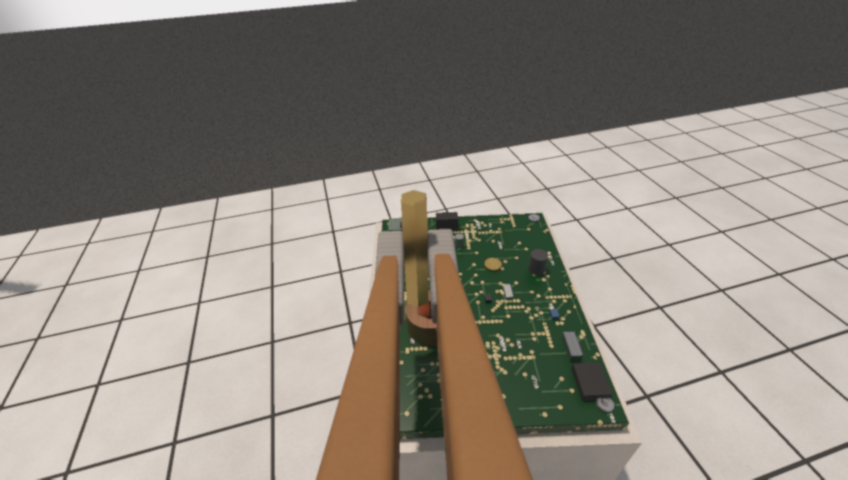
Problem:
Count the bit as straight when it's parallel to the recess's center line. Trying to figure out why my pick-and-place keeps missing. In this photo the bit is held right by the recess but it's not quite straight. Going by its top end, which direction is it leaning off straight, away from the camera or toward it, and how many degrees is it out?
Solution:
Away from the camera, 3°

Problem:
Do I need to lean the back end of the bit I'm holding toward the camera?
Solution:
Yes.

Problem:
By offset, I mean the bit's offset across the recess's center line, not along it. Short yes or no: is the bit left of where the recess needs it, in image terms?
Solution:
Yes

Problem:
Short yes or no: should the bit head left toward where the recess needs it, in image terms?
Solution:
No

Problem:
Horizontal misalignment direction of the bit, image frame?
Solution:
left

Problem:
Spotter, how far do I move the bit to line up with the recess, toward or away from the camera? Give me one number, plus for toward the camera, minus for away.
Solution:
-9.3 mm
